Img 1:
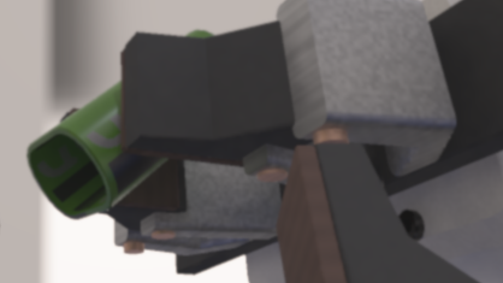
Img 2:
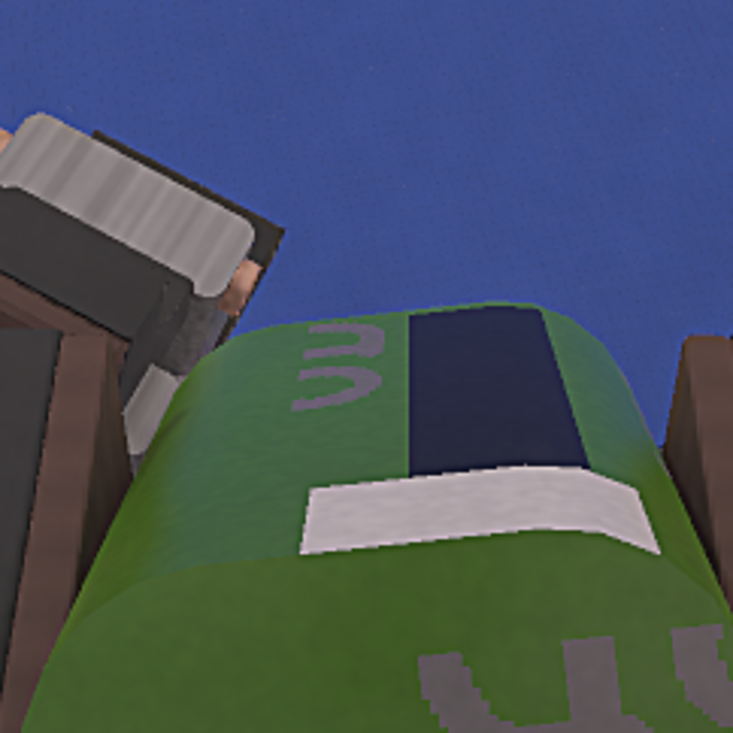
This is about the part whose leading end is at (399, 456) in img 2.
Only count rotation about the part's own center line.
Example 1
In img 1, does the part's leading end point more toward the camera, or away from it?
Toward
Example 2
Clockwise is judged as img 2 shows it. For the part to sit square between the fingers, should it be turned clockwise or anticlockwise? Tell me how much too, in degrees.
7° clockwise
